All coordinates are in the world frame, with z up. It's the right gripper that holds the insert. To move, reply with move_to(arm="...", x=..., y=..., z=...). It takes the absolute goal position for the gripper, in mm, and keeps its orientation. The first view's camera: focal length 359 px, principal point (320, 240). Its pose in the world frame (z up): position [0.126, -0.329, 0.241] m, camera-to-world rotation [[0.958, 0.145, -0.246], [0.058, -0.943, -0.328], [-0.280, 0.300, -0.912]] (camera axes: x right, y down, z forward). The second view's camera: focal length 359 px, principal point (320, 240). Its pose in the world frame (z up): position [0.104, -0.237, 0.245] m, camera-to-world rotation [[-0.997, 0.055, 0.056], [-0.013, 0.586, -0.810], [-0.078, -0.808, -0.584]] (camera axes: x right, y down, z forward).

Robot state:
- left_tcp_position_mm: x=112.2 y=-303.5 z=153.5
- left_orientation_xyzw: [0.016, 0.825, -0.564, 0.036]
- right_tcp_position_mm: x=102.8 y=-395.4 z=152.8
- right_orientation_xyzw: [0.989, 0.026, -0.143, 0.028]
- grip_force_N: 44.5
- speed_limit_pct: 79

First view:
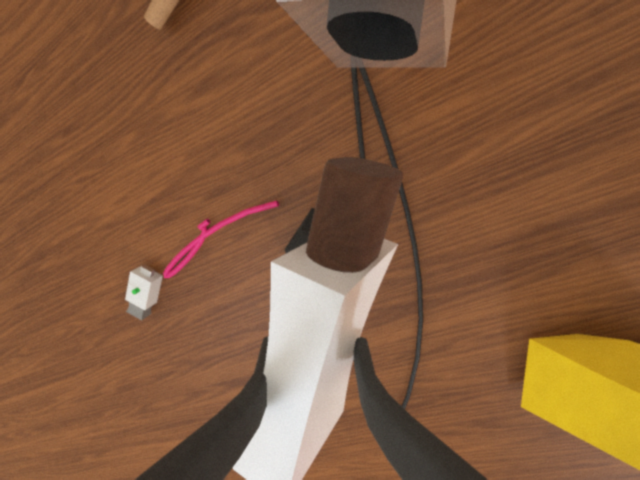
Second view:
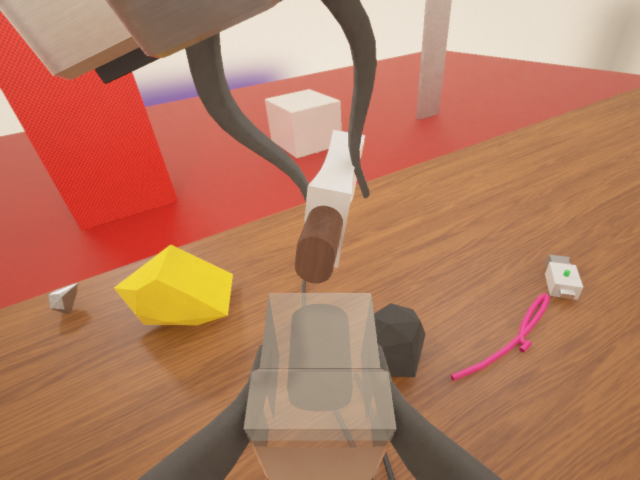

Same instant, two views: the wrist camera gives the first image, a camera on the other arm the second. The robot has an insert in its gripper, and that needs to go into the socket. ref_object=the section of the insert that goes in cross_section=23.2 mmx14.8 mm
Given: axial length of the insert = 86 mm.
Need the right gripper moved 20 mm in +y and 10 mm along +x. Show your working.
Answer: Now at x=102.8 y=-395.4 z=152.8
Move by x=10.0 y=20.0 z=0.0
x: 102.8 + 10.0 = 112.8
y: -395.4 + 20.0 = -375.4
z: 152.8 + 0.0 = 152.8
So: move_to(arm="right", x=112.8, y=-375.4, z=152.8)
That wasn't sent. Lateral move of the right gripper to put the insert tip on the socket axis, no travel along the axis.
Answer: move_to(arm="right", x=100.8, y=-395.7, z=151.2)
